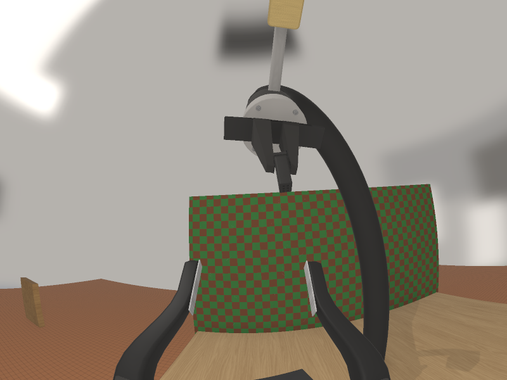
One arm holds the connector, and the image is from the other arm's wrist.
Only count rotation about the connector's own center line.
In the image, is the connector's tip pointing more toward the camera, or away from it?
Toward
